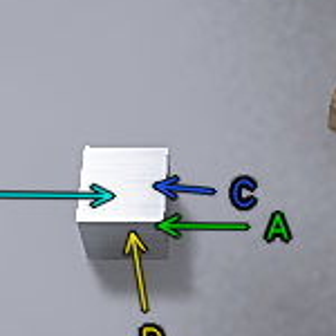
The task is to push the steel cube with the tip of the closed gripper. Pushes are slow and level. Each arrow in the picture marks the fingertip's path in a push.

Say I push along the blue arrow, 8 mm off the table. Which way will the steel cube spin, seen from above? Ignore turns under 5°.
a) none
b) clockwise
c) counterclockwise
c
